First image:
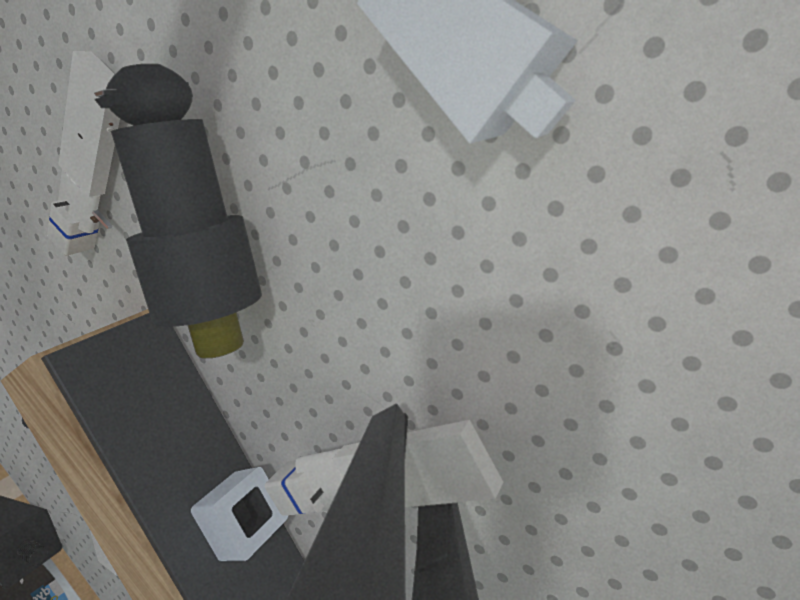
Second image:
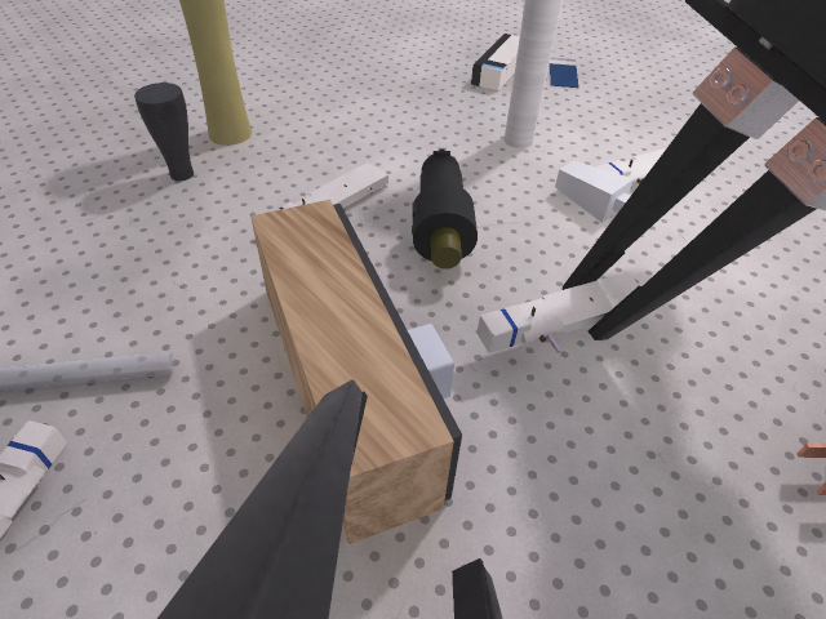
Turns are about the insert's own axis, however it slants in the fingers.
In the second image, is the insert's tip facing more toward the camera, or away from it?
Toward
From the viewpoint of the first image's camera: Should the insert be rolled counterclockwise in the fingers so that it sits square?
Yes
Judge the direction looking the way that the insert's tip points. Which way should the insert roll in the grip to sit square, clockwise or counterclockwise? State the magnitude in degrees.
8° counterclockwise
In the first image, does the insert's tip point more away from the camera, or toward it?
Away
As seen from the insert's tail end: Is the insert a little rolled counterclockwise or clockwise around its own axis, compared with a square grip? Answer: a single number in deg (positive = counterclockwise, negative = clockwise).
-8
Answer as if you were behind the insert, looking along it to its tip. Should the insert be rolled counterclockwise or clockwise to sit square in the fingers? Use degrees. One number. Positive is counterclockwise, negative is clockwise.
8
